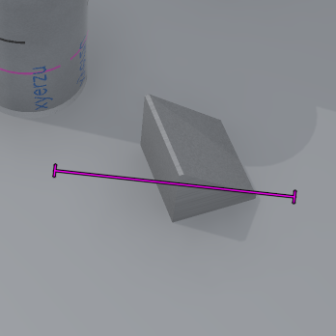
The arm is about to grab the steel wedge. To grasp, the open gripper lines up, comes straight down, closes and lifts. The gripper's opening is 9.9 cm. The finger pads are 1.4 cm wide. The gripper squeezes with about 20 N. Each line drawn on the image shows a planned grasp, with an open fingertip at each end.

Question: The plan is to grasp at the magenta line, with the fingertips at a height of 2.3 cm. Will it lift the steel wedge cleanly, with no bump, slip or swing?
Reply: No.
